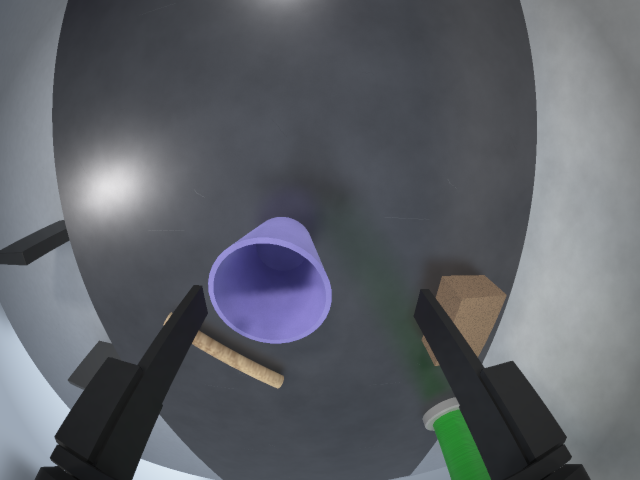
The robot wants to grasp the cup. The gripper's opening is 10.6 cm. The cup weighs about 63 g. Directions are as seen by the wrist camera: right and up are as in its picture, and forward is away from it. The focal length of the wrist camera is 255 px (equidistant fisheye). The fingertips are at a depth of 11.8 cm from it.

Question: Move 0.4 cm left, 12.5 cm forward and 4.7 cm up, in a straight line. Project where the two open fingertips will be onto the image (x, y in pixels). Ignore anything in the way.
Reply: (256, 222) and (365, 224)

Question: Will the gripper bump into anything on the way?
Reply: Yes

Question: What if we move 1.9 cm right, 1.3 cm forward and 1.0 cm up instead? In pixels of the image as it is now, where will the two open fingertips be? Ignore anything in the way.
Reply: (246, 277) and (438, 278)

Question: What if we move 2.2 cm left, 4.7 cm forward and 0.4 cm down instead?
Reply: (205, 287) and (359, 292)
